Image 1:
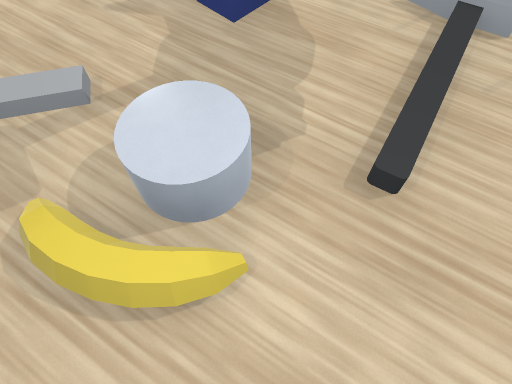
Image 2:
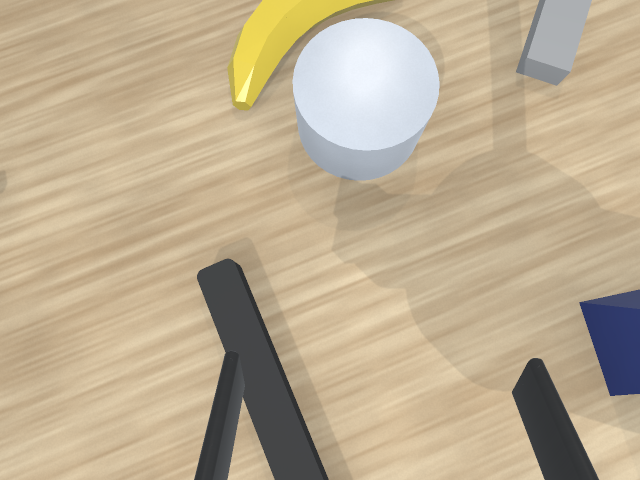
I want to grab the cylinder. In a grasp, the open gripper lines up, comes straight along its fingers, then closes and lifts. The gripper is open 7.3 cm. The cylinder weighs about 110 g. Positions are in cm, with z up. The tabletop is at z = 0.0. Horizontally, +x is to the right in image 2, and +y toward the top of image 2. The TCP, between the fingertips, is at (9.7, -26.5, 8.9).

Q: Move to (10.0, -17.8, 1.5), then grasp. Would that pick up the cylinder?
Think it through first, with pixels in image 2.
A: Open fingertips: (284, 166) and (435, 168)
Their height above the table: 1.5 cm
Way in: clear.
The fingers overlap it by 0.9 cm from their tips.
They meet a corner or a slope.
That's too steep for friction to hold.
Answer: No

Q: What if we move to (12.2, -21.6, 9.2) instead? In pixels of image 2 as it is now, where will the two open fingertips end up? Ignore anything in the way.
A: (335, 188) and (595, 193)

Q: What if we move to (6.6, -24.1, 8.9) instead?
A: (135, 276) and (397, 282)

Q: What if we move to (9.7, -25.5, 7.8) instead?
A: (251, 329) and (497, 334)

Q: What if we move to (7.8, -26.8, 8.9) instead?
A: (171, 381) and (447, 388)

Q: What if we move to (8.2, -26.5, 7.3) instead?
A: (204, 363) and (442, 368)

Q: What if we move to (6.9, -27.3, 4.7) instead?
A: (188, 379) and (389, 384)

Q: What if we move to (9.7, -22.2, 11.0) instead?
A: (232, 190) and (542, 195)
